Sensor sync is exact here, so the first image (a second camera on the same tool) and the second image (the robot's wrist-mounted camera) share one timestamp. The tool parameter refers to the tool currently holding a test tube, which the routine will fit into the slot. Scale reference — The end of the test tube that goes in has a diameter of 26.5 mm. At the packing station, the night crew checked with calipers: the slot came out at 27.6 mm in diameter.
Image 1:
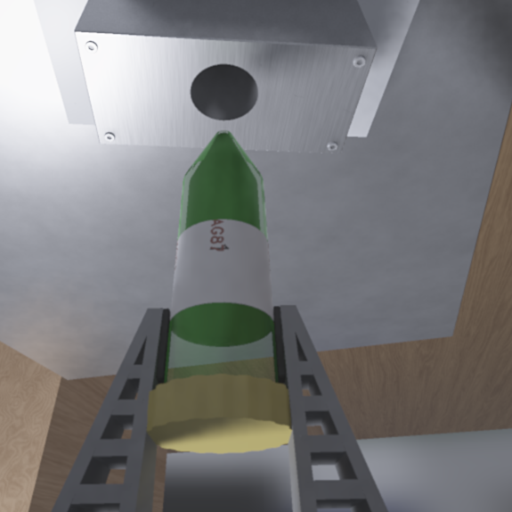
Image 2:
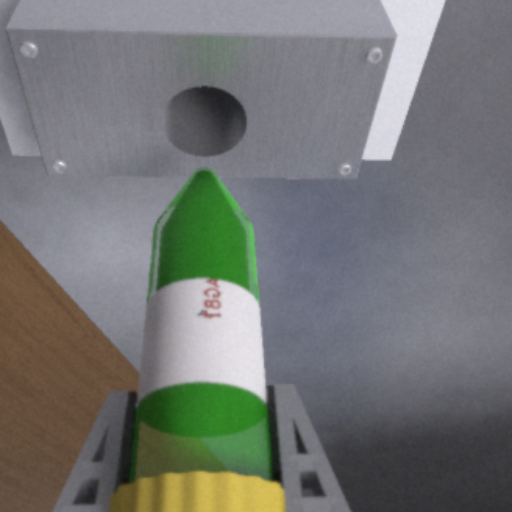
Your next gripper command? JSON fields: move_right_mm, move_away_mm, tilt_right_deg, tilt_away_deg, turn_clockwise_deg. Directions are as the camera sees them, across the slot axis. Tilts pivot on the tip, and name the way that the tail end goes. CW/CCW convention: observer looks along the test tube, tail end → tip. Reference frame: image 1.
{"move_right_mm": 0.0, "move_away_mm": -0.3, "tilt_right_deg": 0, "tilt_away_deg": 0, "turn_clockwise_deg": 0}
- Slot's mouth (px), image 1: (224, 93)
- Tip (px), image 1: (223, 136)
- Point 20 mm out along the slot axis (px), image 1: (224, 126)
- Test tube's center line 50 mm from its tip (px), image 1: (222, 252)
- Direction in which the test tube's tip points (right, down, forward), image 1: [-0.01, -0.75, 0.66]
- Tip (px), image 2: (204, 175)
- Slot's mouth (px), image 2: (204, 123)
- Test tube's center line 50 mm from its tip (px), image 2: (202, 320)
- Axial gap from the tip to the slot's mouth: 26 mm
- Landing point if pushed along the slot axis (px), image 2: (204, 122)
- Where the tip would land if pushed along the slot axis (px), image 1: (224, 94)
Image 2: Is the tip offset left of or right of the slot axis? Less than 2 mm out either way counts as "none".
none
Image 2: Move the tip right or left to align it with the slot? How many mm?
0 mm
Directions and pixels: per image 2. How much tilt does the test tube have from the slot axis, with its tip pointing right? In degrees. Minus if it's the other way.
0
